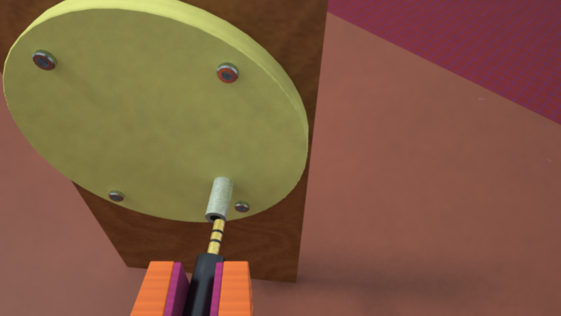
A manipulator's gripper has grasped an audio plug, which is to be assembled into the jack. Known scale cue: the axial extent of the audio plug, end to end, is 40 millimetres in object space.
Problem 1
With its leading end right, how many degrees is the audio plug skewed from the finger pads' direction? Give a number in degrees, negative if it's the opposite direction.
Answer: +5

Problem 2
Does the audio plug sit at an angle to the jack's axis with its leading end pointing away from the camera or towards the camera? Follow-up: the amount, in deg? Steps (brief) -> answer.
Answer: If it were straight, the audio plug would be seen about 60° from end-on
It's seen about 60° from end-on
Its rear end leans 60 - 60 = 0°
=> 0°

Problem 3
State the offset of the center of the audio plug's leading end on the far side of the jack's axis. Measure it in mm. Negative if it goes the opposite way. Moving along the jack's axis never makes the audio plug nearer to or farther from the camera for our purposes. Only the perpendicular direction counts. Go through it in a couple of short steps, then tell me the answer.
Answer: Leading end at (220, 220), jack at (215, 218)
Gap along the axis ≈ 1.6 mm
Pushed straight in, it lands at (221, 216)
Its miss has a component of 2.6 px towards the camera
Scale that way ≈ 1.53 px/mm
Offset = 2.6 / 1.53 = 1.7 mm
=> -1.7

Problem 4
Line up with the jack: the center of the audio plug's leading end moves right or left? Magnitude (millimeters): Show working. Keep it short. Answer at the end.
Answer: Leading end at (220, 220), jack at (215, 218)
Gap along the axis ≈ 1.6 mm
Pushed straight in, it lands at (221, 216)
Its miss has a component of 5.0 px right
Scale that way ≈ 2.99 px/mm
Offset = 5.0 / 2.99 = 1.7 mm
=> 1.7 mm left
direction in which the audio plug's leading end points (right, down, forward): [0.09, -0.75, 0.65]
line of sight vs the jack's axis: 60°
